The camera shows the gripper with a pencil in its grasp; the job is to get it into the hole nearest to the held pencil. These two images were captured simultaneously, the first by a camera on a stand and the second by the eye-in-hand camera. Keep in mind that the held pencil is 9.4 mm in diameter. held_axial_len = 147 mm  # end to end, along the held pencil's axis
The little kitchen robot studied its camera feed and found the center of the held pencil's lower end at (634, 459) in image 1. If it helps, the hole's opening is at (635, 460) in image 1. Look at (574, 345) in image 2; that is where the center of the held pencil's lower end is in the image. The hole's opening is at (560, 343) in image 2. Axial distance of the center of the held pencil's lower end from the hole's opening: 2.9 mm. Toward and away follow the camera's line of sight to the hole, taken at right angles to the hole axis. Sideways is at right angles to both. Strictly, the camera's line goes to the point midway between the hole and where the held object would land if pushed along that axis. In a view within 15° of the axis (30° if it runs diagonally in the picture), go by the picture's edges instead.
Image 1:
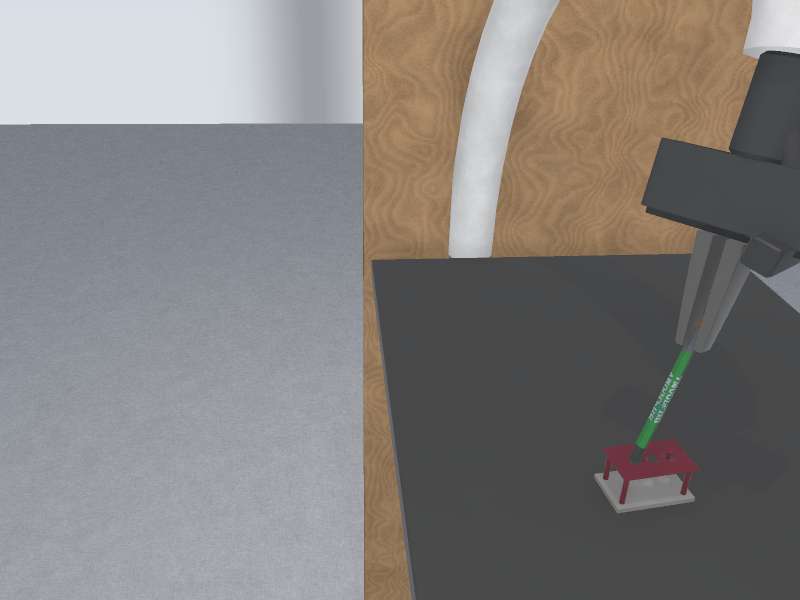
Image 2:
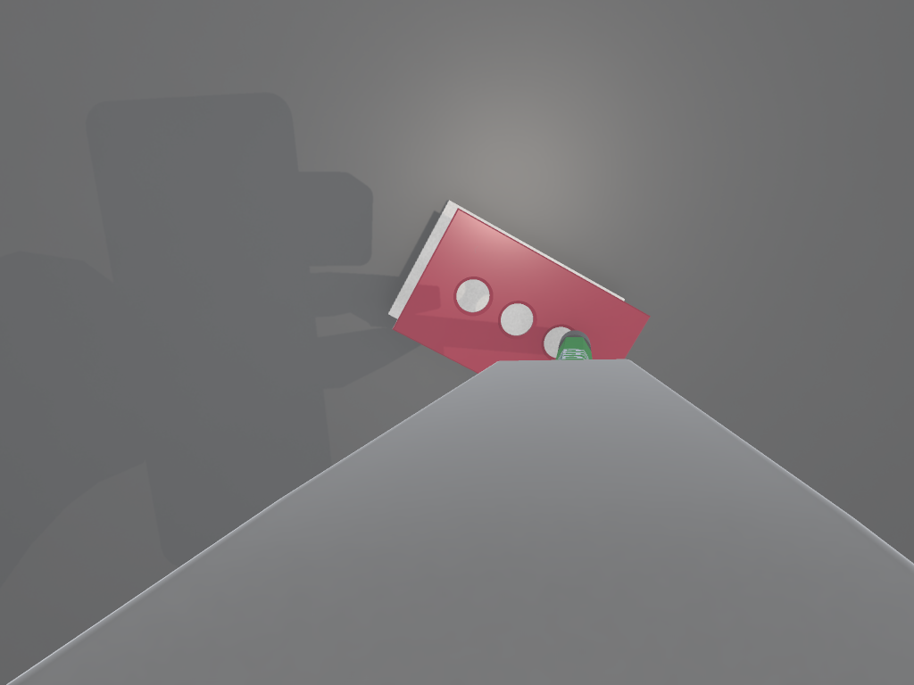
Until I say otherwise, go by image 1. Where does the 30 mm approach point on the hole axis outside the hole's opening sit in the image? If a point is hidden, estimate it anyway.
(642, 432)
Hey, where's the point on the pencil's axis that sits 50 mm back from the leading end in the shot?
(658, 410)
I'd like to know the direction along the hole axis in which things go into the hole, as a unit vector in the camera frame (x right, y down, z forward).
[-0.02, 0.88, 0.48]
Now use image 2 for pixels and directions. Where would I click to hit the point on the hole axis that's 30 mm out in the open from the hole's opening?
(587, 368)
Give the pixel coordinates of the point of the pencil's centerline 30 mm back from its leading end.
(574, 358)
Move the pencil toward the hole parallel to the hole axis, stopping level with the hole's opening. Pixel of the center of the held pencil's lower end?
(572, 343)
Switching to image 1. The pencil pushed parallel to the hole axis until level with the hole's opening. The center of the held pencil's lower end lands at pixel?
(633, 462)
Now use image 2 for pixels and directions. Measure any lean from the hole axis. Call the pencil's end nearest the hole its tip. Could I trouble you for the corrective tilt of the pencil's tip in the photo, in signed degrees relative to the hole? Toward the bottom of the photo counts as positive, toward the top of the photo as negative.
-6°
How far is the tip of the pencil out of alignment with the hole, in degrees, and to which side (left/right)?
15 degrees, right
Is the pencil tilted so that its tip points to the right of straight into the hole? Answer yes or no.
yes
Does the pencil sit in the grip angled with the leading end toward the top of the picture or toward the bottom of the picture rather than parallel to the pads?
down
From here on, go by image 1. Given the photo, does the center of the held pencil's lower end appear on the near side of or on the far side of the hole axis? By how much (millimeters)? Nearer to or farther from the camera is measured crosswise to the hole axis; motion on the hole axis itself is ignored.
near side, 3.4 mm
